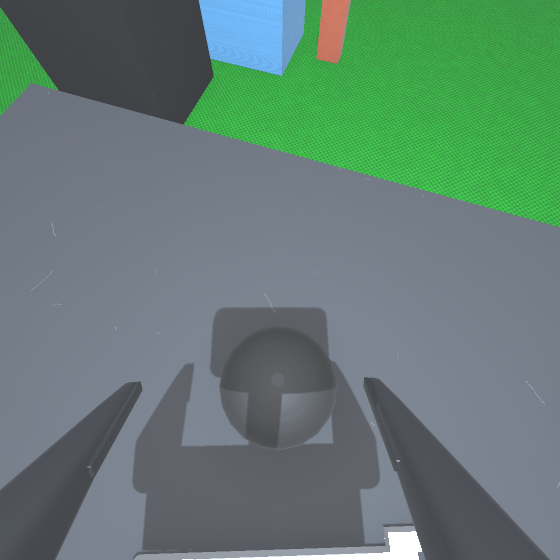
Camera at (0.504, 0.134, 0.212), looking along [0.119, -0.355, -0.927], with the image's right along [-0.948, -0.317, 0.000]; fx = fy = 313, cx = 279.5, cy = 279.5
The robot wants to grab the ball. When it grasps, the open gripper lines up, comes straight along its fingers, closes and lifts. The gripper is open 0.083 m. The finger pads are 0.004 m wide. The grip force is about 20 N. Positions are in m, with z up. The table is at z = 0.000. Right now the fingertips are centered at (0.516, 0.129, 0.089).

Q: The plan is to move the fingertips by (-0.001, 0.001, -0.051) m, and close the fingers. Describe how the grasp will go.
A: It's held firmly, and lifts cleanly.

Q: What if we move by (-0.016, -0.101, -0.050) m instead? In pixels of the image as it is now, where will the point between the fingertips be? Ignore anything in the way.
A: (338, 238)

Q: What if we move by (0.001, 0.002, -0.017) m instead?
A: (253, 389)
